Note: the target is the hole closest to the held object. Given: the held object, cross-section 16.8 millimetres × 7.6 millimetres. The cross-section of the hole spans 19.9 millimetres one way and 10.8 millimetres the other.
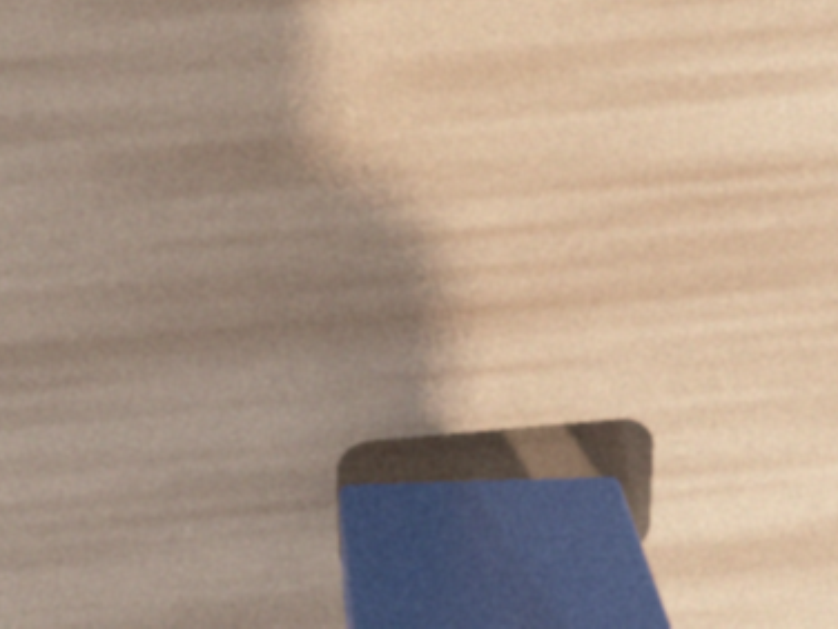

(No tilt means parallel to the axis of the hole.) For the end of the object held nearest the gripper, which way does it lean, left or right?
left
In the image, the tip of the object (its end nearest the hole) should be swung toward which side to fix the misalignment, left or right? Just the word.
left
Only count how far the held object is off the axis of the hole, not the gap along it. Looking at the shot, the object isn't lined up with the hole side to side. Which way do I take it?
Right
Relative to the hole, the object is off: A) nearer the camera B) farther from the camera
A
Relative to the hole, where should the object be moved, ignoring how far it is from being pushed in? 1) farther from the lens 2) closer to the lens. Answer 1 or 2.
1
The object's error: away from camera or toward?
Toward the camera.
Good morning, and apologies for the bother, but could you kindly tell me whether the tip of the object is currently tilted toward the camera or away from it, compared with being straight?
Away
